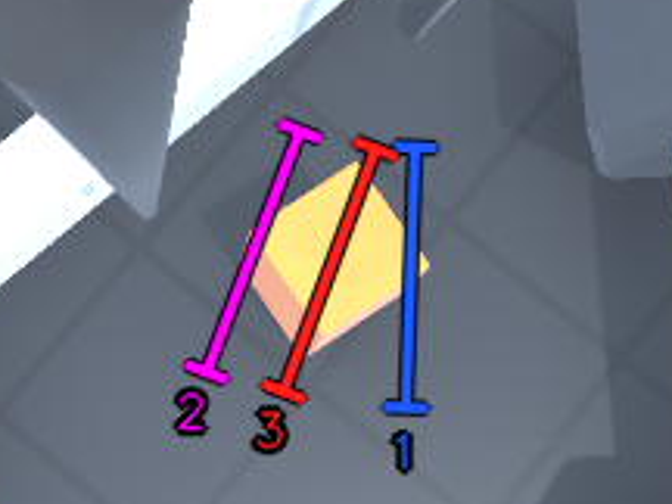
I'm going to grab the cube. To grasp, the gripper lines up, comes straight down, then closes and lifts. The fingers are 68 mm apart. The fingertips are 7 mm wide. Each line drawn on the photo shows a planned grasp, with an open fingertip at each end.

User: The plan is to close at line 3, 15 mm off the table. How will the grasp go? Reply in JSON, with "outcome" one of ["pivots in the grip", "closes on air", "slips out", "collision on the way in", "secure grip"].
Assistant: {"outcome": "secure grip"}
